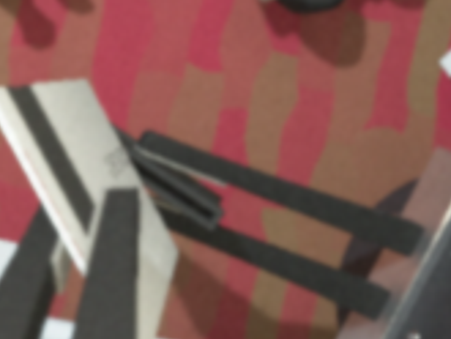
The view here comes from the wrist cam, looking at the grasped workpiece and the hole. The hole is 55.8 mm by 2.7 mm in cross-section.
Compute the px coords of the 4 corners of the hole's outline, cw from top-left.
(55, 107), (215, 214), (210, 222), (50, 115)

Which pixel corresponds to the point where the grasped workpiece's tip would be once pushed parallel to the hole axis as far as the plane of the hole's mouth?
(132, 164)

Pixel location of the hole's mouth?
(133, 165)

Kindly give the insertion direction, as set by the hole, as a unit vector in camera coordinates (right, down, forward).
[0.01, -0.09, 1.00]

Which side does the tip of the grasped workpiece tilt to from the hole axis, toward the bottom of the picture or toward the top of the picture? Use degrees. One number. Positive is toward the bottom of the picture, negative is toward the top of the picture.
-4.2

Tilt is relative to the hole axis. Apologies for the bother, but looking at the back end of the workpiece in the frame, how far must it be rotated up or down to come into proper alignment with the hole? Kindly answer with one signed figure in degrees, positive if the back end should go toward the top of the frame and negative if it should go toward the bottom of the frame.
+4.2°

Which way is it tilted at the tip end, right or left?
right

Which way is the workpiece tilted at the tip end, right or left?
Right

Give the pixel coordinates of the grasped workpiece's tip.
(131, 167)

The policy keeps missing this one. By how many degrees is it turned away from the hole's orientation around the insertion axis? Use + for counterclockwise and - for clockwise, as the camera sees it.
-28.5°

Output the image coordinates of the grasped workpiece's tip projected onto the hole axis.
(131, 167)

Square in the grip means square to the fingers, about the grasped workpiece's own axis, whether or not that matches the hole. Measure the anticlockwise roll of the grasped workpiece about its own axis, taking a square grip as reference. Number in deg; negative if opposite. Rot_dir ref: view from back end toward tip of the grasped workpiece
24.0

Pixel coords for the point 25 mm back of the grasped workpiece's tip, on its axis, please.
(118, 180)

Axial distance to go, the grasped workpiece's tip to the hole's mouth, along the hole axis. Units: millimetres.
Can't tell exactly from nearly end-on: probably 3 to 26 mm. A look from the side would help.

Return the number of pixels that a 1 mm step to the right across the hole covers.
3.4

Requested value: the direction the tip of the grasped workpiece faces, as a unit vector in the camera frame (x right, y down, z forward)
[0.10, -0.16, 0.98]
